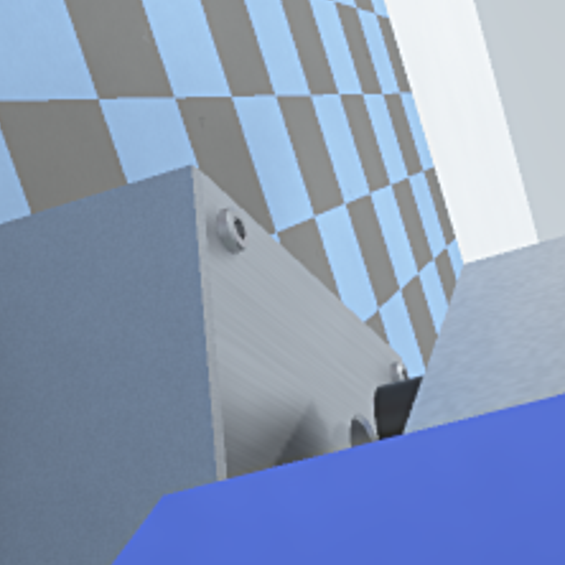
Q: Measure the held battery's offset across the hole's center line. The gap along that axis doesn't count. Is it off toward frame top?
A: Yes
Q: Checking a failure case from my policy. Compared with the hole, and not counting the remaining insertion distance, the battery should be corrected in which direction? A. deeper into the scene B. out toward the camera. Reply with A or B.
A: A
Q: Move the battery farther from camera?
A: Yes
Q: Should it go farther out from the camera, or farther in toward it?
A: Farther out from the camera, 5.7 mm.
